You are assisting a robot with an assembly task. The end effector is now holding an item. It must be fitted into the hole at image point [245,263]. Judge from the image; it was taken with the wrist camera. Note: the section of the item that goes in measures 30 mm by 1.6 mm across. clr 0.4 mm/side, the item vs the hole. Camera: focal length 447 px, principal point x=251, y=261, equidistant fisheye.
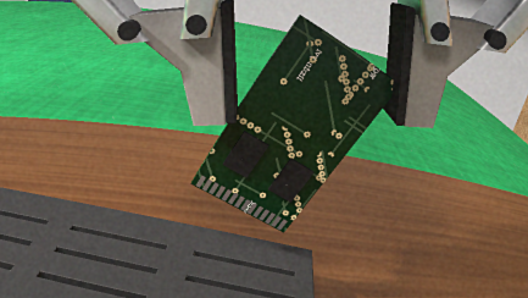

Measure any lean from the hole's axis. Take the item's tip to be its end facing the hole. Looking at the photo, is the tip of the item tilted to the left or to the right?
To the left.

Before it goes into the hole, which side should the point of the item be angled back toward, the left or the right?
It should be angled back toward the right.

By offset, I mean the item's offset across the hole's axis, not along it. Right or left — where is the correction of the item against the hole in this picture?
Right

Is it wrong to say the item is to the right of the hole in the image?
Yes

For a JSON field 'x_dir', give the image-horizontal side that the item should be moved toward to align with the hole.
right

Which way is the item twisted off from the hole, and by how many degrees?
Counterclockwise, 4°

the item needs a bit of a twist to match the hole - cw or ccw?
cw

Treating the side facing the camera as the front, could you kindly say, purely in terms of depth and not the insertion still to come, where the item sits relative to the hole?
Behind it

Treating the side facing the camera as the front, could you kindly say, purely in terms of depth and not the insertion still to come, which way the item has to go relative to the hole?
Toward the front

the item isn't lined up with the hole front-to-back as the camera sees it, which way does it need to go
forward, toward the camera
